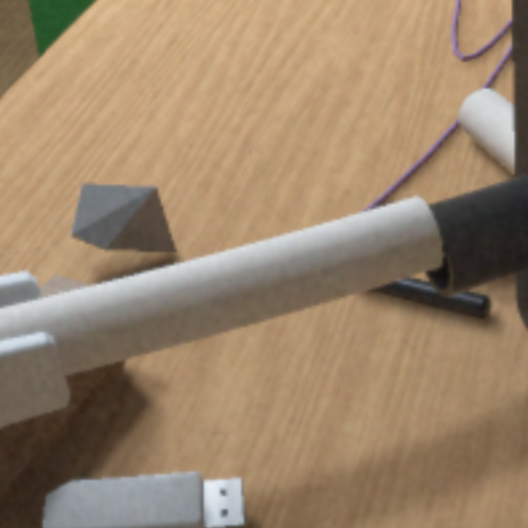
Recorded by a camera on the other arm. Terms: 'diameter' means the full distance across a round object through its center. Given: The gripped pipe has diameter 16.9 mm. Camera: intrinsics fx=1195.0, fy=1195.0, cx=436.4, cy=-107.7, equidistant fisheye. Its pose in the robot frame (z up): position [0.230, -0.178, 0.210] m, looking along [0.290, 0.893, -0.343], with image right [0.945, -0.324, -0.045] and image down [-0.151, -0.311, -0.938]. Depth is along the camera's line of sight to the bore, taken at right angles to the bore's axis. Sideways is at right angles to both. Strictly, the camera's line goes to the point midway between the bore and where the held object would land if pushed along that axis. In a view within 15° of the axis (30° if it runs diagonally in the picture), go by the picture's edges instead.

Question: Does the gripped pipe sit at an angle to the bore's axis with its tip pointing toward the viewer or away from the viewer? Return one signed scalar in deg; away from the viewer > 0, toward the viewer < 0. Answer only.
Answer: 0
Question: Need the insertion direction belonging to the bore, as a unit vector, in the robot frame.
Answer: [0.99, 0.11, 0.00]
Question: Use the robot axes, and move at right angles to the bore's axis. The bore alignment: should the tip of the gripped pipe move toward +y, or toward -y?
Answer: -y
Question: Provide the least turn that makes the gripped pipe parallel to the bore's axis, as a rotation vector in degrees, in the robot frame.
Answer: [0, 0, 0]
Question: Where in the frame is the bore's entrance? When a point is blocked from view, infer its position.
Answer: (432, 252)
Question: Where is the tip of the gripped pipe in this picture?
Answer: (426, 232)
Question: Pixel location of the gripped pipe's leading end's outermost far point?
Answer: (415, 235)
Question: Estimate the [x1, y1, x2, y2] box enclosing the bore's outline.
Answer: [415, 214, 449, 290]
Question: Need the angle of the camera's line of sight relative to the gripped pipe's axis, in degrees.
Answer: 72 deg
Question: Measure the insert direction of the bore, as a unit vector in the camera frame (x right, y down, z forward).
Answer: [0.90, -0.19, 0.39]
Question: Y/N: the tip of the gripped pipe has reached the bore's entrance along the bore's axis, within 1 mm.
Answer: Yes
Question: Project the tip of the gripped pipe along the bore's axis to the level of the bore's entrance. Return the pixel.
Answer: (427, 232)
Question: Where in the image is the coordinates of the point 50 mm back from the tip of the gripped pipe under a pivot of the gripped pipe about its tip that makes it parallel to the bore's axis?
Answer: (213, 294)
